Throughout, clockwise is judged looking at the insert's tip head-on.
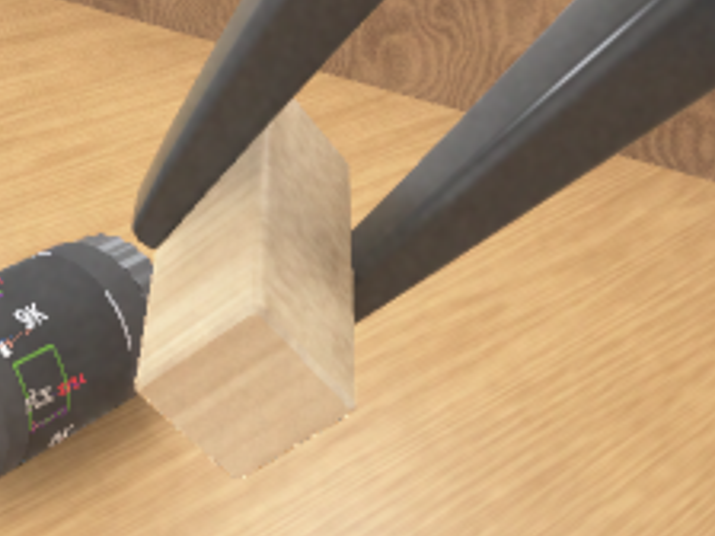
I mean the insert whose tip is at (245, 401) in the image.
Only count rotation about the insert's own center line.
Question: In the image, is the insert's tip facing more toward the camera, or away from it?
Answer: Toward
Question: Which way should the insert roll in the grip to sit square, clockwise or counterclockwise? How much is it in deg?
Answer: Counterclockwise, 11 deg
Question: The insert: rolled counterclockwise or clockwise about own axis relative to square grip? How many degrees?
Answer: Clockwise, 11 deg
